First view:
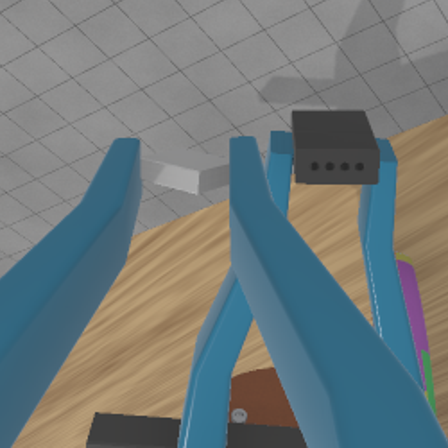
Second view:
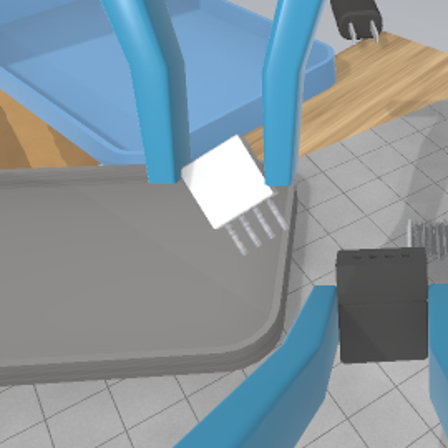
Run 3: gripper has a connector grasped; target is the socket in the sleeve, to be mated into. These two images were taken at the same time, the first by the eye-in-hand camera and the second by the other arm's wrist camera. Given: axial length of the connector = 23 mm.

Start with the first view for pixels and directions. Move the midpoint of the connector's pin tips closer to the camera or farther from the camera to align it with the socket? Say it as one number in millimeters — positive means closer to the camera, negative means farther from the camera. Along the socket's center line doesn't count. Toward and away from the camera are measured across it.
-5.0

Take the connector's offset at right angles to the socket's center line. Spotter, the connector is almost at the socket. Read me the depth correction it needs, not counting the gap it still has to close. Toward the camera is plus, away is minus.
-5.0 mm

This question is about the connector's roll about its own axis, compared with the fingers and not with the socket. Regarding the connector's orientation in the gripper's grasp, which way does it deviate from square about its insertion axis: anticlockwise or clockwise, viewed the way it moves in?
Clockwise

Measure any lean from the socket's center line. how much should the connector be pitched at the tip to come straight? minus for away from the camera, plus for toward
+20°

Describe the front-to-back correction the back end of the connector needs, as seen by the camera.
Leaning away from the camera

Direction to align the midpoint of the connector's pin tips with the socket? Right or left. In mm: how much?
Right, 24.8 mm

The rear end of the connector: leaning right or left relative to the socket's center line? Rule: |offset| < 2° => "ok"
Left

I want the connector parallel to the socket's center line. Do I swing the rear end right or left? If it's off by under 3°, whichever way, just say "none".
Right

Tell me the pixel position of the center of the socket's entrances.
(337, 166)

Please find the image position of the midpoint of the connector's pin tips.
(229, 159)

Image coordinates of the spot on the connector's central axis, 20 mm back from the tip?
(175, 173)

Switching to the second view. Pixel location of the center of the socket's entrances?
(381, 256)

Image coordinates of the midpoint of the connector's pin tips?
(266, 241)

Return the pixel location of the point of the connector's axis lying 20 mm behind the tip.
(218, 164)

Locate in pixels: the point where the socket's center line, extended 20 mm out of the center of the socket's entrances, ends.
(378, 167)

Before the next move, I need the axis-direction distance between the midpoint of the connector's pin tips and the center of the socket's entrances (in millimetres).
3.2 mm

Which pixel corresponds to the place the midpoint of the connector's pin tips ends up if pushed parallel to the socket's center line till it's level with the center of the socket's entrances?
(267, 255)

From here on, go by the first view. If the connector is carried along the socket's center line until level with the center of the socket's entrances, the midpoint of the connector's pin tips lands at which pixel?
(229, 153)

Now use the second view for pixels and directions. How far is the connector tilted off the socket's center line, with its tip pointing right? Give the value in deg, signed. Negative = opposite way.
28

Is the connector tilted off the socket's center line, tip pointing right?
Yes
